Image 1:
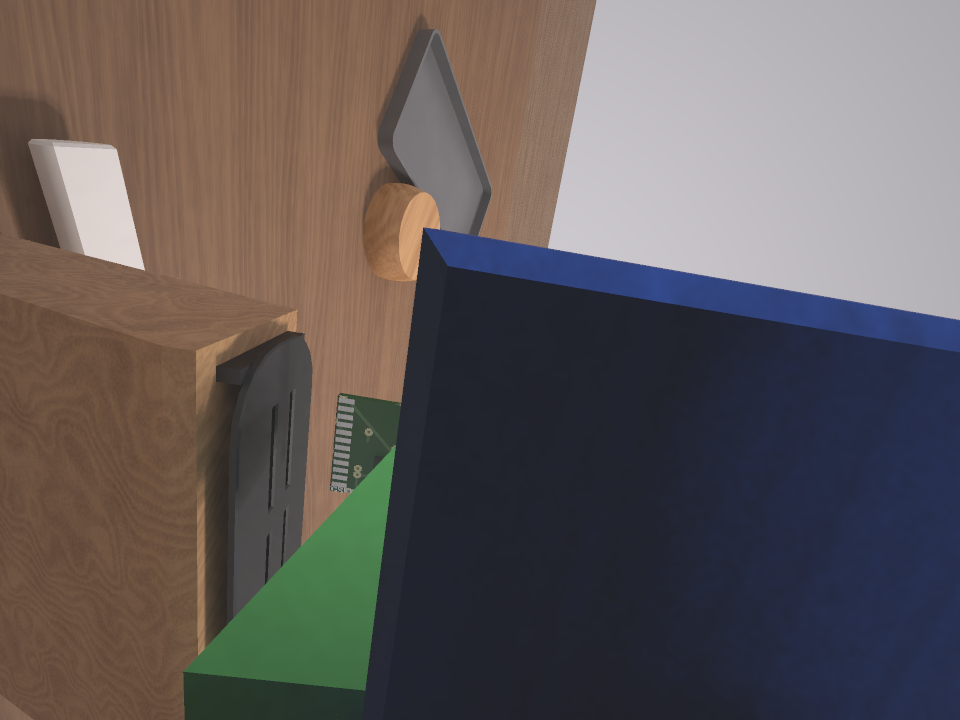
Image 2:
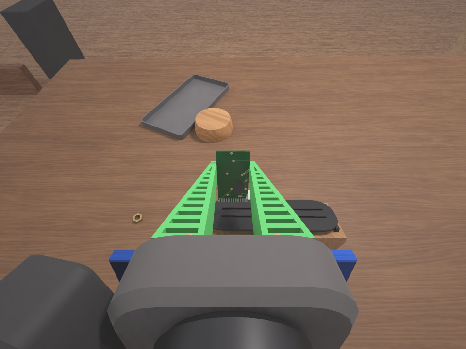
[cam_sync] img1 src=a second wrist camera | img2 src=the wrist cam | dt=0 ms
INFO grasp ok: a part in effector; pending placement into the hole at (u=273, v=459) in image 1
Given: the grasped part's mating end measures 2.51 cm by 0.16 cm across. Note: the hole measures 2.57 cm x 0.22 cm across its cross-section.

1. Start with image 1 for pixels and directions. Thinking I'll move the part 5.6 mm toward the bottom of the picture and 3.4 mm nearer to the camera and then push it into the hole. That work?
Yes. It's already straight, so go ahead.
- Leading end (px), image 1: (334, 442)
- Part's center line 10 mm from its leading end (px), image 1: (376, 449)
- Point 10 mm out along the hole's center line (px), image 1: (318, 466)
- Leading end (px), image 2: (232, 201)
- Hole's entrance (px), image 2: (236, 216)
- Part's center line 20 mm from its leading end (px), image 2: (232, 182)
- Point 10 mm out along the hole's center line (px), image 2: (236, 207)
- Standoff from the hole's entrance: 11.7 mm
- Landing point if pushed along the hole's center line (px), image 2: (232, 211)
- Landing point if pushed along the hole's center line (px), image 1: (284, 435)
